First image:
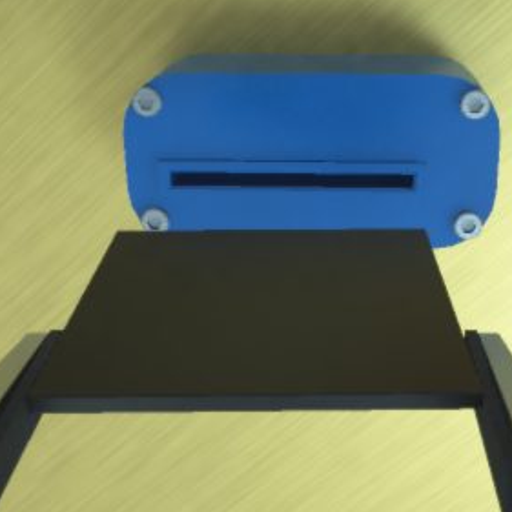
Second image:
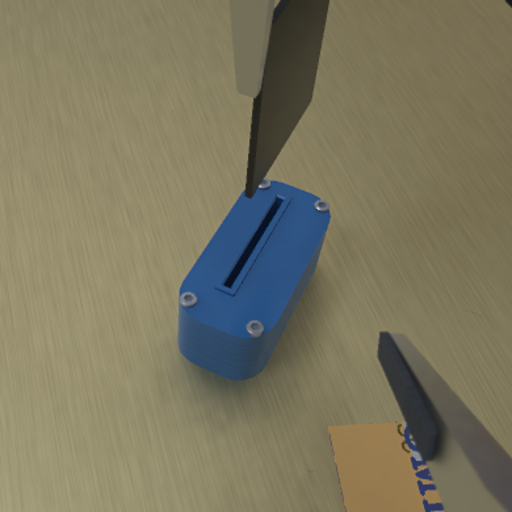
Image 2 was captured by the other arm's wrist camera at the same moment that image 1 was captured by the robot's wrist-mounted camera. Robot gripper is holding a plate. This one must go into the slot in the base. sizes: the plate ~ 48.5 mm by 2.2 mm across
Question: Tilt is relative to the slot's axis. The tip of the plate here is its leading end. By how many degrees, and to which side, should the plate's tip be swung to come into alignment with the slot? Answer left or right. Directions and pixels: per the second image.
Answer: 2 degrees, left

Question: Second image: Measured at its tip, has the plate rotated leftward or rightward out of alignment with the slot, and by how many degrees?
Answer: Rightward, 2°

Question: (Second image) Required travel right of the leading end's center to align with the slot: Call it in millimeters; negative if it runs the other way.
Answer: -2.6

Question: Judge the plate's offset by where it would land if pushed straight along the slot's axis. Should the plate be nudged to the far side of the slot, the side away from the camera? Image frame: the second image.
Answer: Yes

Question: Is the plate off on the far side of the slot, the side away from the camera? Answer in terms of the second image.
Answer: No

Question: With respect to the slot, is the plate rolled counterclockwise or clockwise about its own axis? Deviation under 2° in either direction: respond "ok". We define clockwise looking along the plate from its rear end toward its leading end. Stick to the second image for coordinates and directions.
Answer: ok

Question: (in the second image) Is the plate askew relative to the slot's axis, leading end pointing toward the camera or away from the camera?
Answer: Away
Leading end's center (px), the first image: [271, 235]
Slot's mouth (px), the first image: [291, 180]
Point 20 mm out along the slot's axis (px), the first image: [283, 209]
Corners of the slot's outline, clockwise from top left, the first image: [169, 172], [413, 175], [413, 189], [170, 186]
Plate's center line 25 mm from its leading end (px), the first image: [266, 296]
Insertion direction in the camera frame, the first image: [0.04, -0.38, 0.93]
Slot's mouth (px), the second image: [255, 238]
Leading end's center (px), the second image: [280, 146]
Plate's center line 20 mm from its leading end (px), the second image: [287, 92]
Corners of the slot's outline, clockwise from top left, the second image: [277, 195], [284, 198], [230, 287], [223, 284]
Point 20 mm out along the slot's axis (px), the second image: [262, 199]
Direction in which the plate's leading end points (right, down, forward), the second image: [-0.04, 0.55, 0.84]
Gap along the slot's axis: 44.0 mm
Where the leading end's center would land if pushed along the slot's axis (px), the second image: [262, 241]
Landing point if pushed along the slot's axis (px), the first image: [291, 167]
